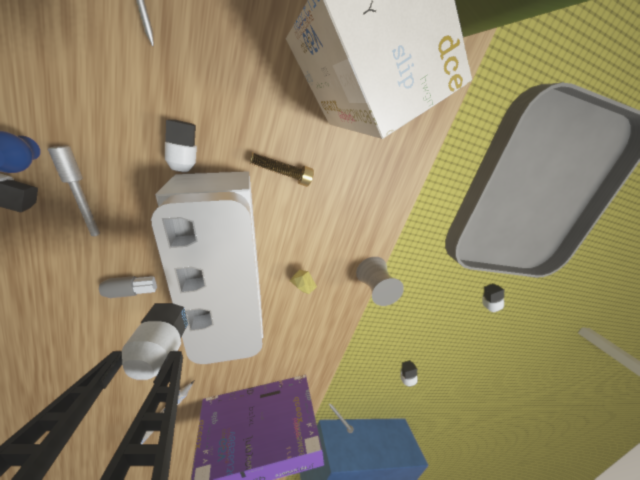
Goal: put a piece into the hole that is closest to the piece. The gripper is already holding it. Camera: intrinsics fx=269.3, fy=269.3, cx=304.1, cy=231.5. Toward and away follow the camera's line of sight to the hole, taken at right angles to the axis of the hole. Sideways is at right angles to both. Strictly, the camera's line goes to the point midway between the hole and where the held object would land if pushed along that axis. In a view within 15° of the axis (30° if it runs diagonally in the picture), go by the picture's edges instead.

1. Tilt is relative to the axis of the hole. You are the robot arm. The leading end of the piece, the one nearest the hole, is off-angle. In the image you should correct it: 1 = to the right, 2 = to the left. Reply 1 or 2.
2
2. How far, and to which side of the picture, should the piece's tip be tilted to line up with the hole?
10° to the left
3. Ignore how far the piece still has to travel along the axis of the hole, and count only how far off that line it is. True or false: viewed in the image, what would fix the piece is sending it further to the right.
True
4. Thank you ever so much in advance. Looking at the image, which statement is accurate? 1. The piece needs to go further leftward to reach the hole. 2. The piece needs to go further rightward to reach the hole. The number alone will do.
2
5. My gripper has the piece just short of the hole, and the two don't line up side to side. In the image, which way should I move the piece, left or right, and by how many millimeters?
Right, 3.2 mm
